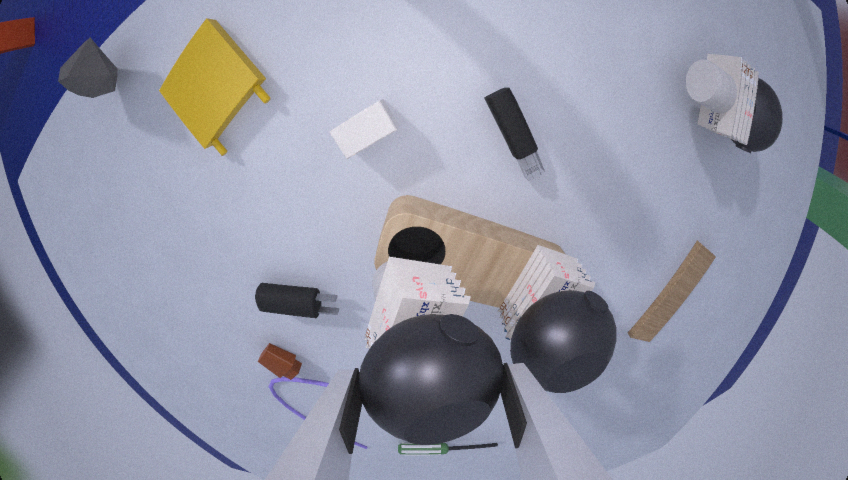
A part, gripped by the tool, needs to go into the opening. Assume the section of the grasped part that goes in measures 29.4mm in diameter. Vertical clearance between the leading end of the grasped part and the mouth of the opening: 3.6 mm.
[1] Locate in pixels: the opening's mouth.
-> [416, 252]
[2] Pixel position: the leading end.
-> [397, 279]
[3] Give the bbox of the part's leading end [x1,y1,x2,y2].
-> [373, 258, 420, 298]
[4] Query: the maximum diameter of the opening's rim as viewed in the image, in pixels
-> 58 px
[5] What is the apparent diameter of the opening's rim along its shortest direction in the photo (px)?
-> 49 px
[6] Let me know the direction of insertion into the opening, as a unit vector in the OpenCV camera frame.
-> [-0.01, -0.49, 0.87]
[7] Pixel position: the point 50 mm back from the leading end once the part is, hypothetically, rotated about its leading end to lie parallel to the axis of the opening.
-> [390, 346]
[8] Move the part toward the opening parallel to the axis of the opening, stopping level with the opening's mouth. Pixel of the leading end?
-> [397, 275]
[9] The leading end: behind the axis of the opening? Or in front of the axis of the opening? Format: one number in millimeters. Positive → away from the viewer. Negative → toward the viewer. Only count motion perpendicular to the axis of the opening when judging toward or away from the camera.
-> 17
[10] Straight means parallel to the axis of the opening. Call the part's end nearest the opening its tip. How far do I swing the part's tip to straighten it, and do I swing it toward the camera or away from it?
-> 2°, toward the camera
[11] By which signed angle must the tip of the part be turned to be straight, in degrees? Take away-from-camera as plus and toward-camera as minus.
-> -2°
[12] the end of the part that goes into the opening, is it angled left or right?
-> left
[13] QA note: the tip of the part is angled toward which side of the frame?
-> Left
